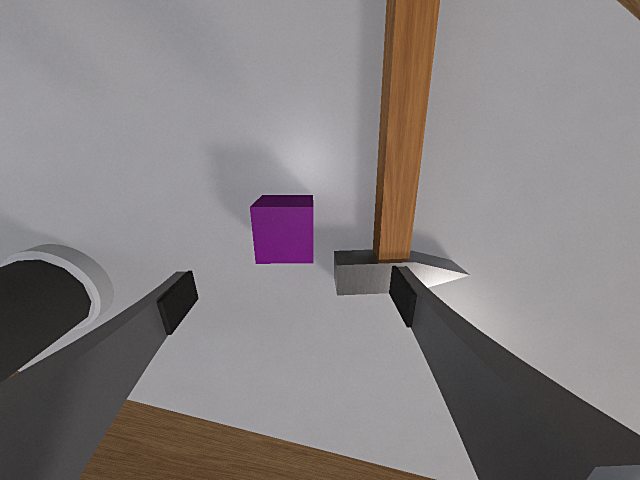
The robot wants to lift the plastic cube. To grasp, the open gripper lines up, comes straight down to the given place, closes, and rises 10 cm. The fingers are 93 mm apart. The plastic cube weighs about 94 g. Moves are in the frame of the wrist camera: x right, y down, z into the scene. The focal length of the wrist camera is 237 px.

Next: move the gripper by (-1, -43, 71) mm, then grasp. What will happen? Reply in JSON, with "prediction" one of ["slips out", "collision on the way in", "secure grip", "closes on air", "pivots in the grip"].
{"prediction": "secure grip"}
